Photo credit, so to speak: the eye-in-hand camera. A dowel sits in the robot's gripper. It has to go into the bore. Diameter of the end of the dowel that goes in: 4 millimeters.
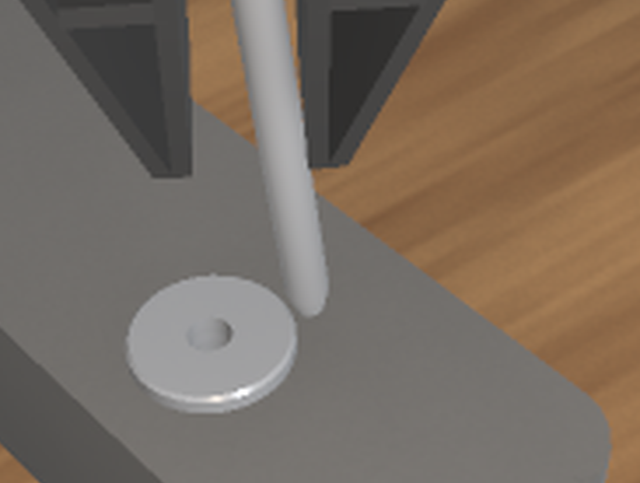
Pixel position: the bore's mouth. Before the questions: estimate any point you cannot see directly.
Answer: (209, 334)
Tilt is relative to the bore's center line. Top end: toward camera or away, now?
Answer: away
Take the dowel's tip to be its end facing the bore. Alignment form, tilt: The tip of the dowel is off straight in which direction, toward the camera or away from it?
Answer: The tip is off straight by 3° toward the camera.
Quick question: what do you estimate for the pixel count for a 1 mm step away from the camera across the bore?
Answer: 8.0
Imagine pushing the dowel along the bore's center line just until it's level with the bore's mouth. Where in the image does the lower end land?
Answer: (310, 317)
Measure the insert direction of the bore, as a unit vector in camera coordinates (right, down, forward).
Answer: [0.10, 0.58, 0.81]
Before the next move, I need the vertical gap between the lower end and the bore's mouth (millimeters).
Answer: 1.4 mm
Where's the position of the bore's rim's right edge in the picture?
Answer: (232, 332)
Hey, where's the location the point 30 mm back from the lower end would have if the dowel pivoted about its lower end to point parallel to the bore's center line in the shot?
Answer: (295, 31)
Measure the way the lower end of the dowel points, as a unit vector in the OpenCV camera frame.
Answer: [0.18, 0.60, 0.78]
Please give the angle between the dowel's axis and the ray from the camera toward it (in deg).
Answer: 47°
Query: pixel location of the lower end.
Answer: (310, 306)
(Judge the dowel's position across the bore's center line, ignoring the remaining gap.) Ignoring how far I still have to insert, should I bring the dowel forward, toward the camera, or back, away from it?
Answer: I should bring it forward.
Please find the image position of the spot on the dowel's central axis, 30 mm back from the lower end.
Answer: (261, 24)
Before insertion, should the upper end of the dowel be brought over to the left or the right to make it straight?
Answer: right
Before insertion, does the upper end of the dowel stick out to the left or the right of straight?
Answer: left
